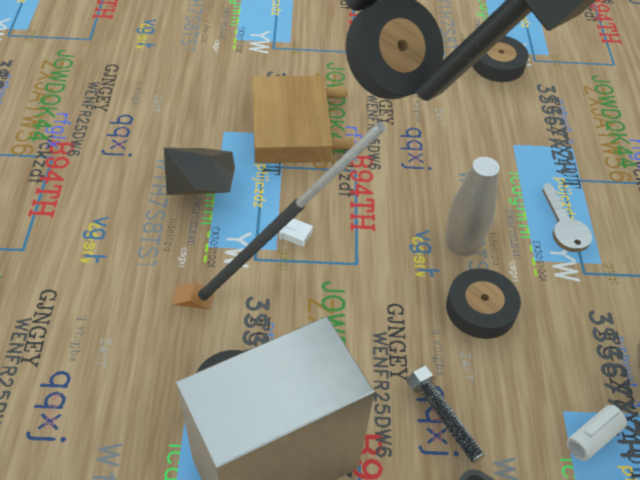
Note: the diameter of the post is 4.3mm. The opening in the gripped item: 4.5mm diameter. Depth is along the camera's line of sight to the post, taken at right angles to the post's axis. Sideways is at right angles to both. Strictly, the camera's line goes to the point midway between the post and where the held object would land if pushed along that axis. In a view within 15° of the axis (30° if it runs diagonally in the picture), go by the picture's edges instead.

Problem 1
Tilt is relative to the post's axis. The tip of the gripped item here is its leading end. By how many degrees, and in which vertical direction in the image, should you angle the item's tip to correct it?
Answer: 13.6° down
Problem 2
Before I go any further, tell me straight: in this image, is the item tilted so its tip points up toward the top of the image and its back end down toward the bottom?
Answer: Yes
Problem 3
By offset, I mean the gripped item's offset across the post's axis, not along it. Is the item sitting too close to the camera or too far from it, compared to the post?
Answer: Too far
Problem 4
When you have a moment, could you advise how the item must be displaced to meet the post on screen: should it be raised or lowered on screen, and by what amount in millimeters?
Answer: Lowered, 19 mm
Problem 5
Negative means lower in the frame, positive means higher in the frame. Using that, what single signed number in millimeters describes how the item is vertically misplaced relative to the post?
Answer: +19 mm
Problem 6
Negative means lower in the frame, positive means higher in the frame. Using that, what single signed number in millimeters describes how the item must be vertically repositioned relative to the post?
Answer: -19 mm
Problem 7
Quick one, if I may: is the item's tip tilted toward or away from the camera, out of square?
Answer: Away
